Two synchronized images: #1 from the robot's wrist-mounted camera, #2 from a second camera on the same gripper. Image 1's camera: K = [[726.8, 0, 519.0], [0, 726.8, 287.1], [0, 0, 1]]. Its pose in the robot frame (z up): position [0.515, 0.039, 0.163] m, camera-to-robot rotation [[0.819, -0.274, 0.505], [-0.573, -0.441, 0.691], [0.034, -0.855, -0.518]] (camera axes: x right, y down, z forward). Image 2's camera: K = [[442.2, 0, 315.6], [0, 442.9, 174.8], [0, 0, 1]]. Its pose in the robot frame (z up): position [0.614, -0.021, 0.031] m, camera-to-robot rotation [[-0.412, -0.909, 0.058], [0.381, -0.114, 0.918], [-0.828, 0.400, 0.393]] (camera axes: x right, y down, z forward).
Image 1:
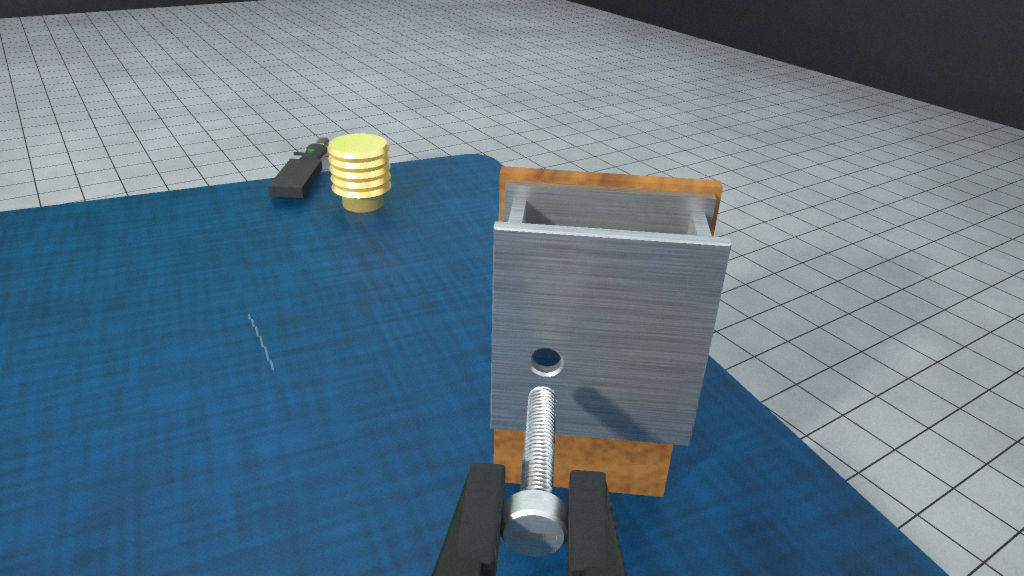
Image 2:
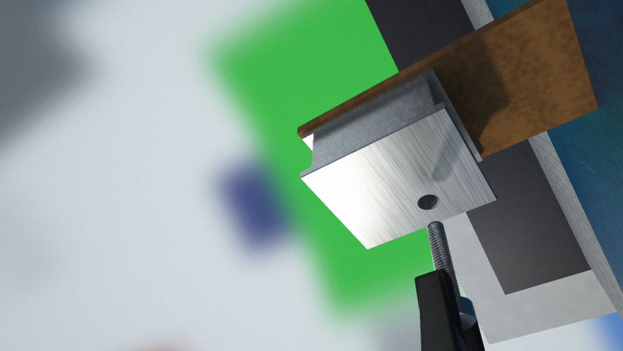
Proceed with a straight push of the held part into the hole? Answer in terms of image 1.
Yes. It's lined up and straight, so guide it straight in.
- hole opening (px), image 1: (545, 362)
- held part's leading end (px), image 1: (542, 396)
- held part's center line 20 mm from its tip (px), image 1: (538, 465)
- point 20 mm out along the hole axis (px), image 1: (539, 422)
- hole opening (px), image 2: (428, 202)
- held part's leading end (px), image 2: (434, 226)
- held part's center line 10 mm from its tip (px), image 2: (439, 249)
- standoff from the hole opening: 11.6 mm
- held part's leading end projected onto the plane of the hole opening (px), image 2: (429, 202)
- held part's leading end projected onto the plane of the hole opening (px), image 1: (545, 363)
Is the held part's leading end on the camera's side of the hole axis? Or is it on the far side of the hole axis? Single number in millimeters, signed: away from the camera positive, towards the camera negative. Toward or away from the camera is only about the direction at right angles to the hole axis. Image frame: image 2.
-0.1
